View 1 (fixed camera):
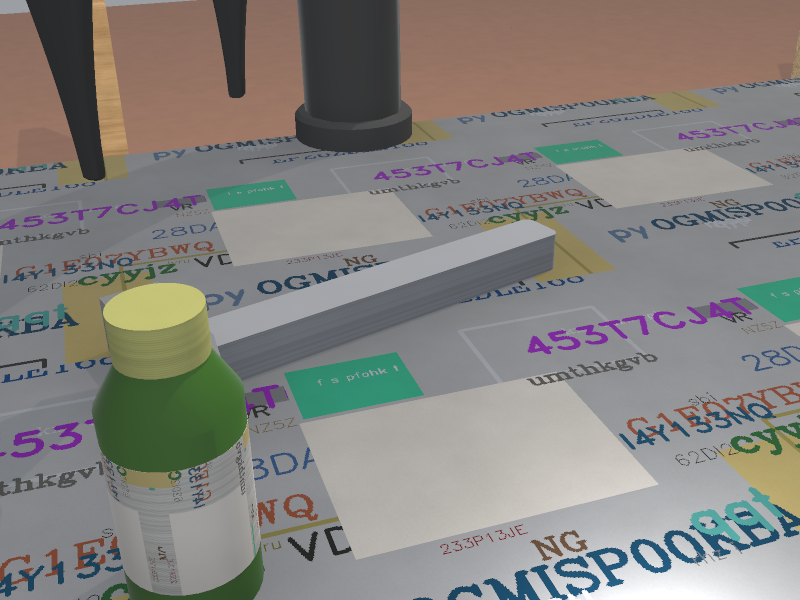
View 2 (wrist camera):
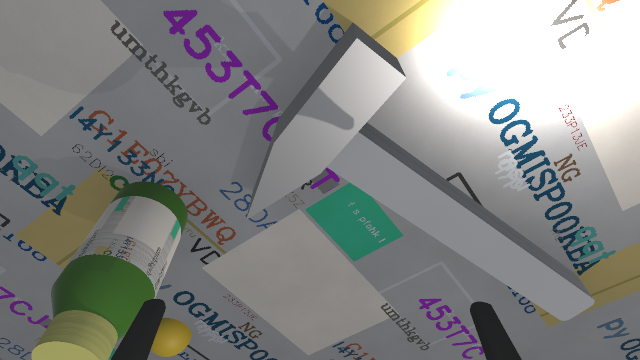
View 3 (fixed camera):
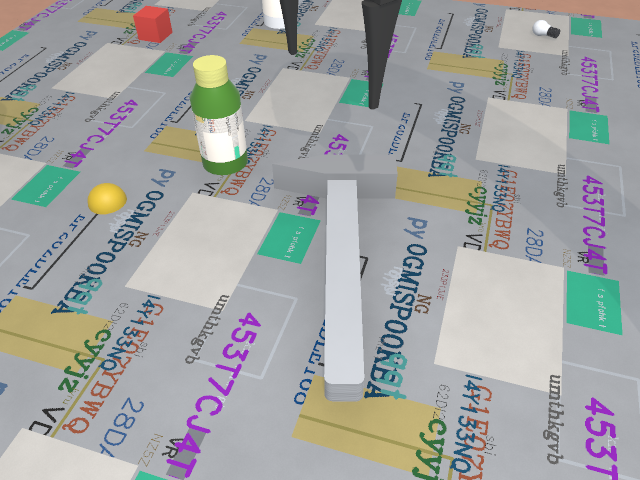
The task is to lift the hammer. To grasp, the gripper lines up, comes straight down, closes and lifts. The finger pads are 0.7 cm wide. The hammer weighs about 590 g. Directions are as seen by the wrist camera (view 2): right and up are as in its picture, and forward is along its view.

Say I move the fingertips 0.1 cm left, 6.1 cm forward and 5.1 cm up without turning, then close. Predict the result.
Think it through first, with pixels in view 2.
Open fingertips: (211, 155) and (421, 157)
Their height above the table: 3.8 cm
Way in: clear.
Between the pads: nothing. They close 1.0 cm short of it.
Answer: The fingers miss it, and close on air.

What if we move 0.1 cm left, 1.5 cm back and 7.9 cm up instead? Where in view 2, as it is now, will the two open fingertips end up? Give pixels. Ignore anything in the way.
(142, 41) and (486, 44)

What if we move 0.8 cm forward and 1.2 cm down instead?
(174, 332) and (461, 335)

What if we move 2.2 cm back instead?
(136, 328) and (498, 331)

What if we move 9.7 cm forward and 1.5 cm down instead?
(229, 280) and (407, 281)

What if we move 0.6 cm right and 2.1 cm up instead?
(185, 238) and (490, 241)

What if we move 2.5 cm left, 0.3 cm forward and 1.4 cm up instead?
(91, 260) and (389, 262)

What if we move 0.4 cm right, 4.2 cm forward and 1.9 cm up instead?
(210, 228) and (443, 230)
